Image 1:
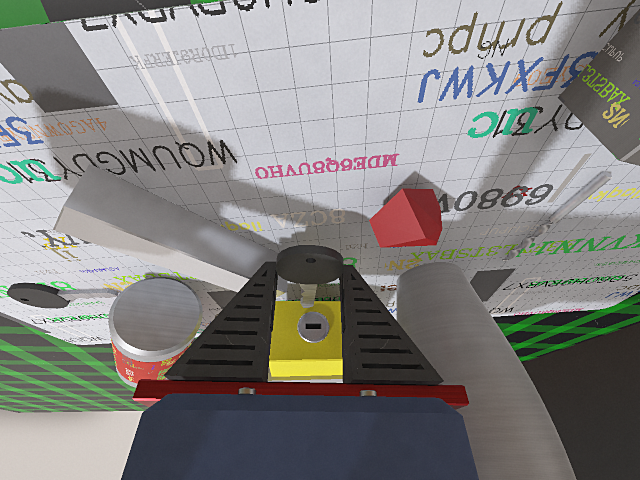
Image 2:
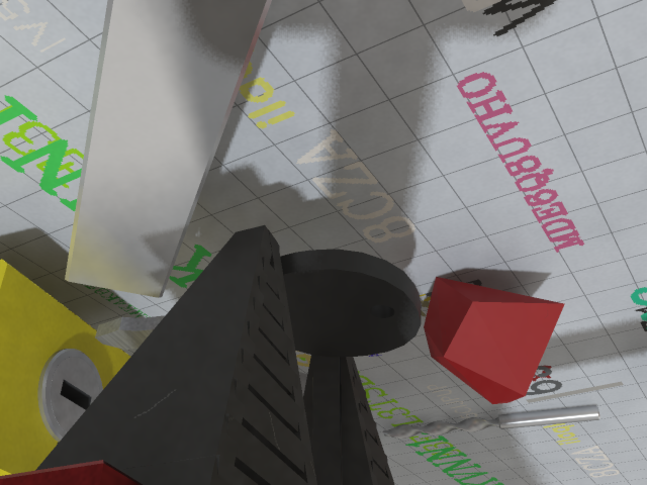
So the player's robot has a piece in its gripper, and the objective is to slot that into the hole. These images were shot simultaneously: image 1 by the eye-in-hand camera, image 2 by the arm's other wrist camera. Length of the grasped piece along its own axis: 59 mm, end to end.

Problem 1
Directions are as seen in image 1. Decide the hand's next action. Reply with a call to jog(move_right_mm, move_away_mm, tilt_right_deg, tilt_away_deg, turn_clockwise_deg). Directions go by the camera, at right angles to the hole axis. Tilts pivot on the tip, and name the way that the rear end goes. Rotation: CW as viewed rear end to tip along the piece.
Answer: jog(5.7, -8.4, 0, 4, -2)
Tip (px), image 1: (305, 305)
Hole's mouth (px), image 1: (313, 326)
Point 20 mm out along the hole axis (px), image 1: (316, 311)
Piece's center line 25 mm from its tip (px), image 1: (307, 286)
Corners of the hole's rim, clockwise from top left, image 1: (305, 323), (321, 323), (321, 328), (305, 328)
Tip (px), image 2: (100, 334)
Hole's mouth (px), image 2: (76, 395)
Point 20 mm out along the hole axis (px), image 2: (172, 380)
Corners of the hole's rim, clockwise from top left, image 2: (63, 378), (91, 396), (88, 412), (59, 394)
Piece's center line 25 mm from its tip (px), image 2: (222, 320)
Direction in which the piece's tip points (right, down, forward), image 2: [-0.93, 0.14, 0.34]
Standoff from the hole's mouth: 6.4 mm
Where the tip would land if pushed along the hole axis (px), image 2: (71, 339)
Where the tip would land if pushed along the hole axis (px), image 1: (305, 310)
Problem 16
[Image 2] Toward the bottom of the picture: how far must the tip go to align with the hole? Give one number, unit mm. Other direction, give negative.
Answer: 10.2
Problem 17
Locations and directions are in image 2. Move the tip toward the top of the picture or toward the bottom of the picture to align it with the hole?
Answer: Down
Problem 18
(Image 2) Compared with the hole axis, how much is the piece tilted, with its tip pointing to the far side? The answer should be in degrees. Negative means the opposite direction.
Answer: 1.9
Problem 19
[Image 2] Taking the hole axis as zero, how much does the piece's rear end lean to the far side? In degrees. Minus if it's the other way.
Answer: -1.9
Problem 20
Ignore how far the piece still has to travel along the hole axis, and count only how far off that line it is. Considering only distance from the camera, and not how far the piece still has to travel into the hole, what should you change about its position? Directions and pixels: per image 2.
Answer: Move it closer to the camera
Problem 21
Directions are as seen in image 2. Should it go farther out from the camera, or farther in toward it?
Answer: Farther in toward the camera, 0.7 mm.
